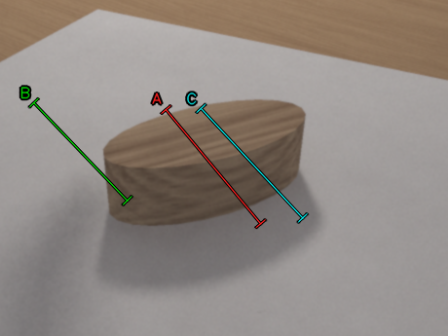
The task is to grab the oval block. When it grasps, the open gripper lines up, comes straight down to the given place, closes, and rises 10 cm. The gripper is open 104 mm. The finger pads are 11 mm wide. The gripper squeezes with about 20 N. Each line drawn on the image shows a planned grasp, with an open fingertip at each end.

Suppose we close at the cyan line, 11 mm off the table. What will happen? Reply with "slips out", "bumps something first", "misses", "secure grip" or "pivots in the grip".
secure grip
